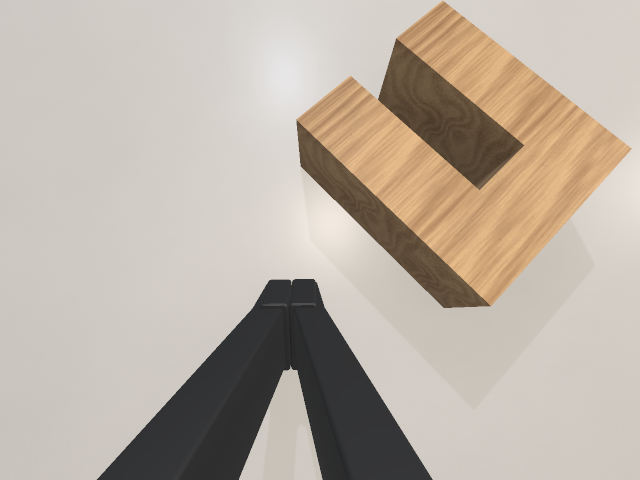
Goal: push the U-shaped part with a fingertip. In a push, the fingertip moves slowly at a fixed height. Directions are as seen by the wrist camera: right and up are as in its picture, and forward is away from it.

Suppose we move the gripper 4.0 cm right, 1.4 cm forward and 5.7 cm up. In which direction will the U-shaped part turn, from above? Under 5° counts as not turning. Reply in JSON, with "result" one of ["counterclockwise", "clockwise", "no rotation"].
{"result": "clockwise"}

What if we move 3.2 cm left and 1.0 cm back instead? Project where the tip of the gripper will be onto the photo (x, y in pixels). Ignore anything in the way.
(197, 315)

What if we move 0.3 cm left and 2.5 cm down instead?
(284, 376)

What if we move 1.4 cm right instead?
(330, 308)
